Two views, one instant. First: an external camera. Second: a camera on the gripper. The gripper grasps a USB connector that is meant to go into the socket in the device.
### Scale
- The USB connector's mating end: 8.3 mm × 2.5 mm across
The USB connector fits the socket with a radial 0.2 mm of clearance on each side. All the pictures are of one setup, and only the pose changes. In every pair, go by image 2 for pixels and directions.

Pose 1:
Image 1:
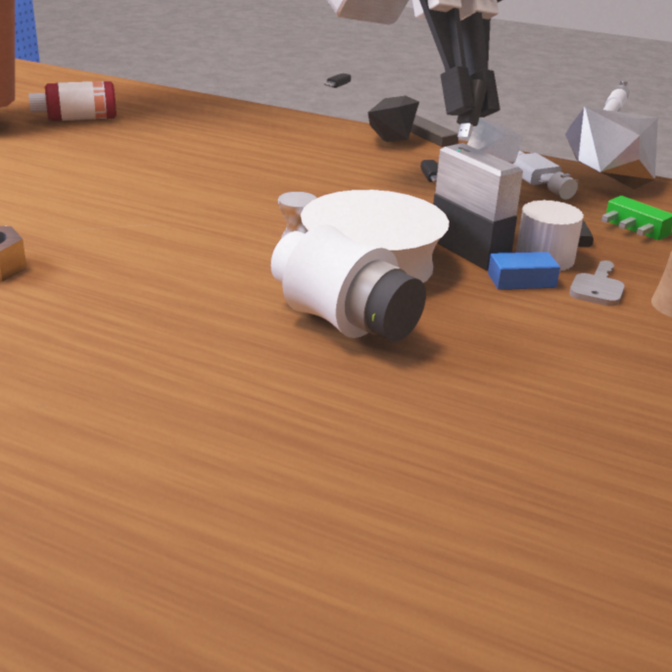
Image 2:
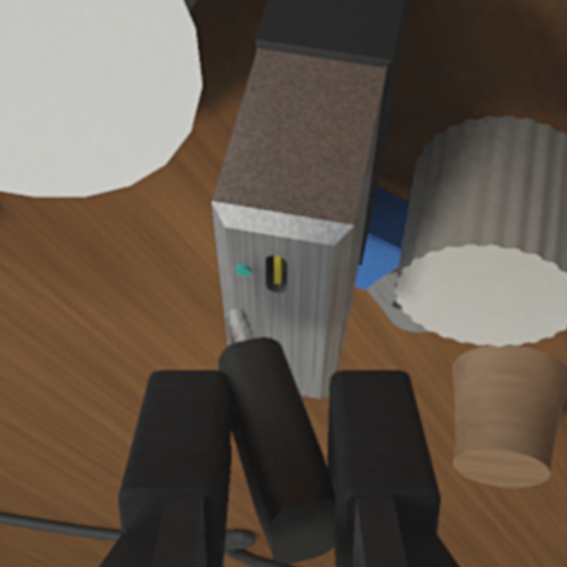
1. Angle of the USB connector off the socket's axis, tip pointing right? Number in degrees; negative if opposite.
-23
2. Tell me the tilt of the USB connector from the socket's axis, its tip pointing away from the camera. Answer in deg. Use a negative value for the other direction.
+21
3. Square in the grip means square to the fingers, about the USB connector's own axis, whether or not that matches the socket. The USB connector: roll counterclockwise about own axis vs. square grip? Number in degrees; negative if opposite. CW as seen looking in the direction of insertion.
+1
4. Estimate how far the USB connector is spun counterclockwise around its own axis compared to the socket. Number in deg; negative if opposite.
+1
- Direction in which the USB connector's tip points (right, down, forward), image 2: [-0.26, -0.71, 0.66]

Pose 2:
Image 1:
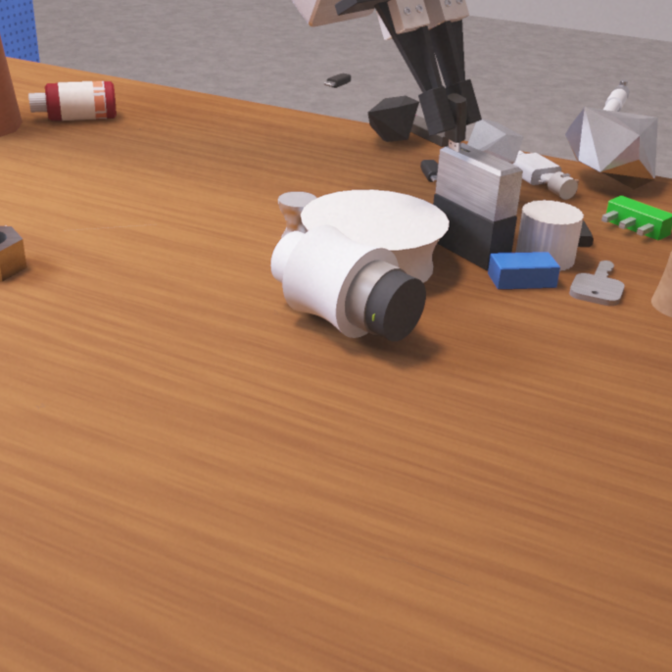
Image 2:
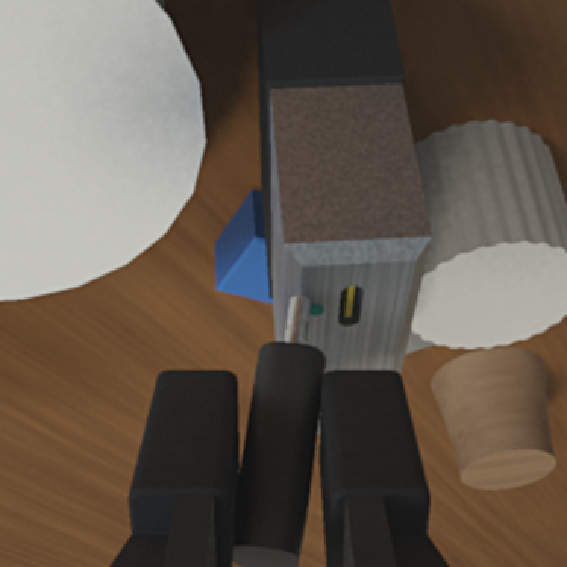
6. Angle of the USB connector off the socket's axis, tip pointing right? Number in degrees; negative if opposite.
+12
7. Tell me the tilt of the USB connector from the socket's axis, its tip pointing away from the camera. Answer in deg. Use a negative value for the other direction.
-5
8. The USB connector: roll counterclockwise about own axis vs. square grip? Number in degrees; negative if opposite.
0
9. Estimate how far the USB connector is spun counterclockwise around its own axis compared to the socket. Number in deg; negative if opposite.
0
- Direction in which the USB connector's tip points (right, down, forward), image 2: [0.13, -0.90, 0.42]

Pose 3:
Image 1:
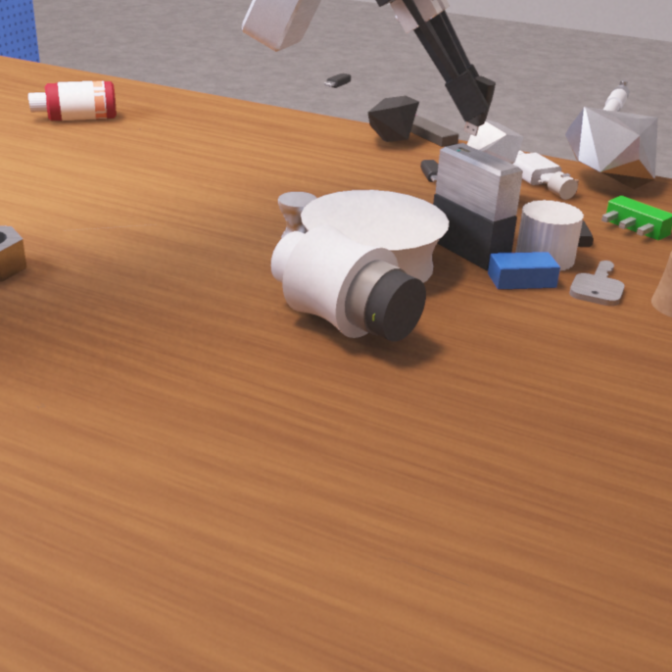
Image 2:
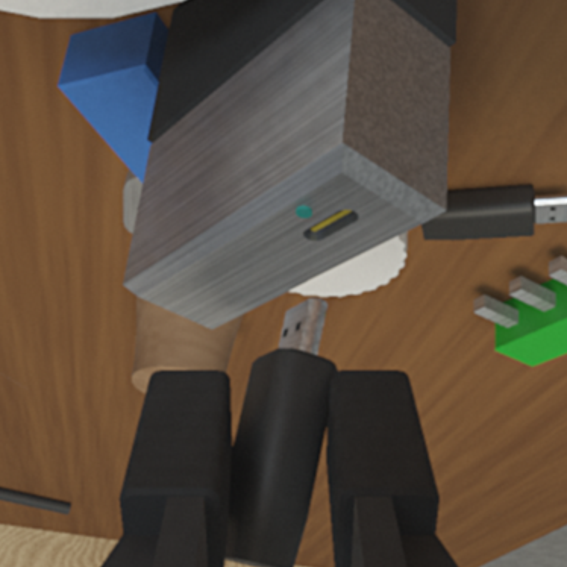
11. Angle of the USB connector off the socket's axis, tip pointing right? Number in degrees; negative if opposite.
+6
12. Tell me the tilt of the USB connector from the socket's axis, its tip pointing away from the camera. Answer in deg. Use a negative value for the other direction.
-9
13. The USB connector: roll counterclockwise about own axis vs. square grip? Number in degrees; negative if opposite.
-24
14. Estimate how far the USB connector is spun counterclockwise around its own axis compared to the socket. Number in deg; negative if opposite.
+15
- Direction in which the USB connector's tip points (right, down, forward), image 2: [0.21, -0.94, 0.26]

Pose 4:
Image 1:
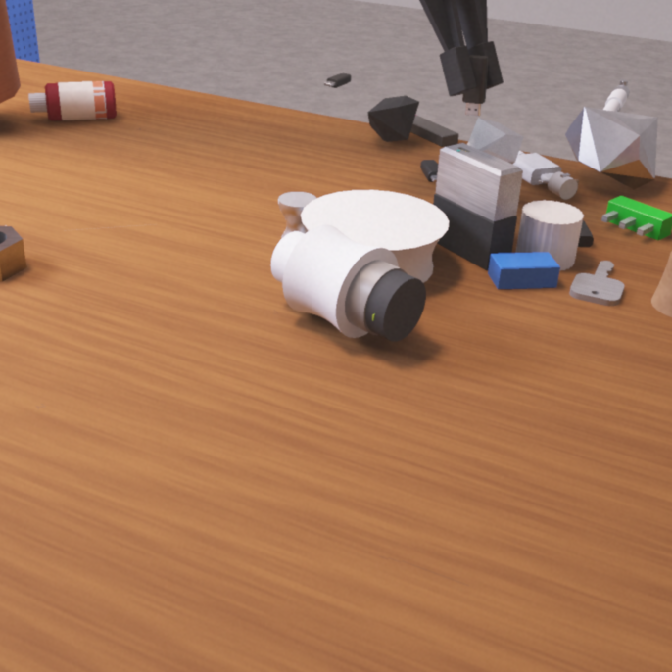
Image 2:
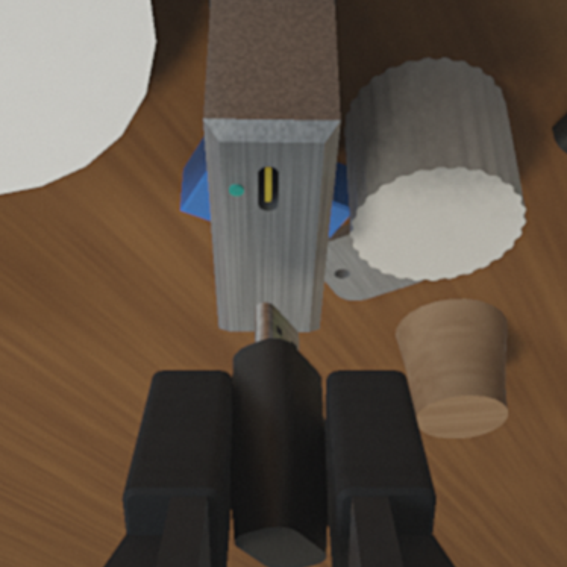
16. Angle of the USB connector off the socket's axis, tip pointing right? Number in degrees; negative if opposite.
-1
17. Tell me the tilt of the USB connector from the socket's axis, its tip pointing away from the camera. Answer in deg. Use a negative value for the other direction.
+4
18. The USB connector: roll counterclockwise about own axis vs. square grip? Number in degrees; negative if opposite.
+30
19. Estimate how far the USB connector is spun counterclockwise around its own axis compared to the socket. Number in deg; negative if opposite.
+31
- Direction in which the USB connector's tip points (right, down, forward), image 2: [-0.01, -0.81, 0.58]
